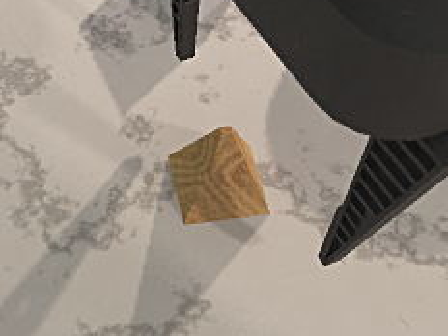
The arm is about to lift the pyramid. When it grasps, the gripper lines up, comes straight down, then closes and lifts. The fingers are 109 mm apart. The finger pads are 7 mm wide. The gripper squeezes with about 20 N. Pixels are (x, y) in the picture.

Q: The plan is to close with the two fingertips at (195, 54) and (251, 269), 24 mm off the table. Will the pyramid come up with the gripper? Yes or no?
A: Yes
